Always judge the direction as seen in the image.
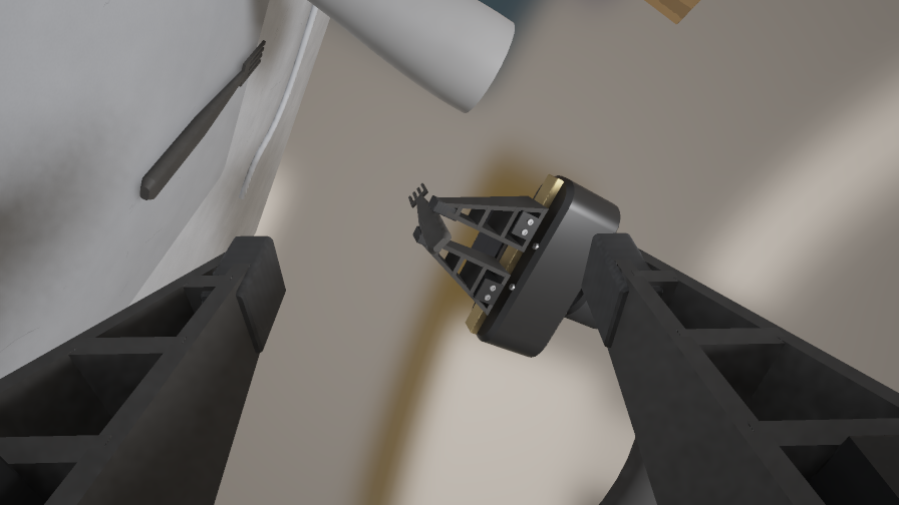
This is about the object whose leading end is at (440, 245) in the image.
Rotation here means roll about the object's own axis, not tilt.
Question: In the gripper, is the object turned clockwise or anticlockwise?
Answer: clockwise
